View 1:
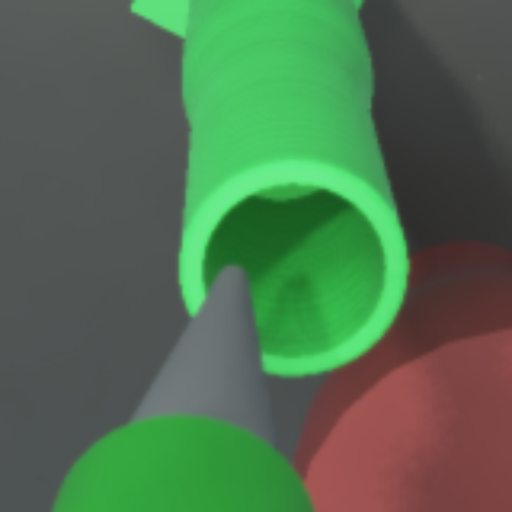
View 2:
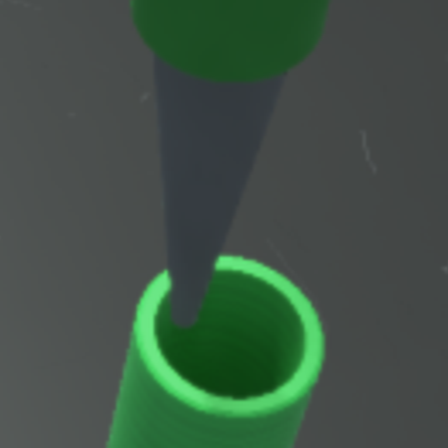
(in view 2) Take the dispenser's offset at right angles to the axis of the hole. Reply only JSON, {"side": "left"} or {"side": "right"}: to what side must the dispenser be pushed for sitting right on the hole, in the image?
{"side": "right"}
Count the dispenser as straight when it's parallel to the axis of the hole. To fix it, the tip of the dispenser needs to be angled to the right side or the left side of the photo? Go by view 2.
It needs to be angled to the left side.
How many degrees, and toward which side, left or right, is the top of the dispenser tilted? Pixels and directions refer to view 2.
3 degrees, left
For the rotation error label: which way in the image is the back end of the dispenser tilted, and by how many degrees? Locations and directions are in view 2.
Left, 3°
